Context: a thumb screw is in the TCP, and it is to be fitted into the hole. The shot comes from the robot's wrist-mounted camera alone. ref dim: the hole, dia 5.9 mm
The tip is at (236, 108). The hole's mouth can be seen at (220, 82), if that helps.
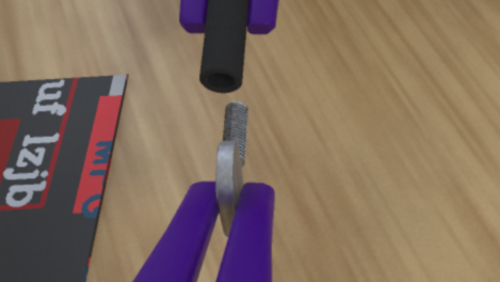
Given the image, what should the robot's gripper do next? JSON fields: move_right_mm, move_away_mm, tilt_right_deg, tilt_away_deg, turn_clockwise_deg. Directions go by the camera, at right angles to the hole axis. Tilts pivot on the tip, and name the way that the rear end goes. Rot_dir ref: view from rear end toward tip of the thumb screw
{"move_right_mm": -3.9, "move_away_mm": 0.9, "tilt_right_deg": 0, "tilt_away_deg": 13, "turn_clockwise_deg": 0}
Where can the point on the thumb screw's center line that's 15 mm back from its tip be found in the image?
(232, 163)
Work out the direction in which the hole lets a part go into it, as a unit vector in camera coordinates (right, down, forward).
[0.01, -0.89, 0.46]
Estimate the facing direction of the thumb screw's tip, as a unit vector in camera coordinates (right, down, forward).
[-0.04, -0.77, 0.64]
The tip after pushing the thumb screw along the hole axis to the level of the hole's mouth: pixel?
(239, 82)
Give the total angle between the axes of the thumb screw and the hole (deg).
12.8 deg
